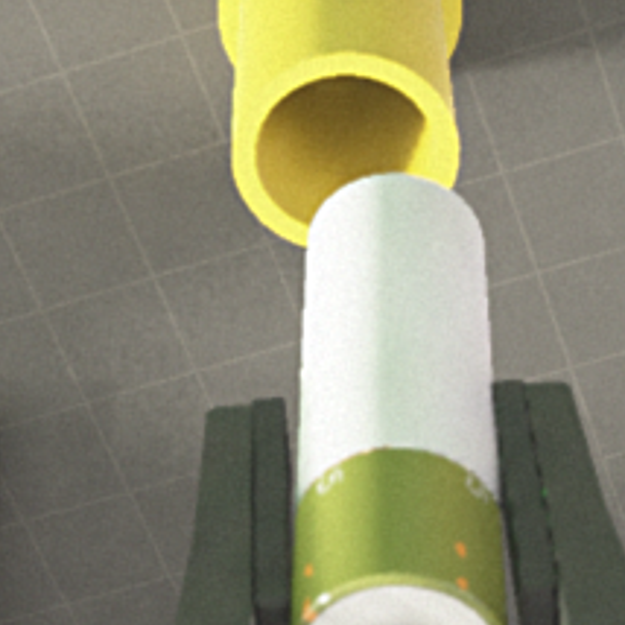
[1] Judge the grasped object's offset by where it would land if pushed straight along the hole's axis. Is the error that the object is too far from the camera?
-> No
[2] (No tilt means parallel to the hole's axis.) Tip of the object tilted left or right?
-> Right
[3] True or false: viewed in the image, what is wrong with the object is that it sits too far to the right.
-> True
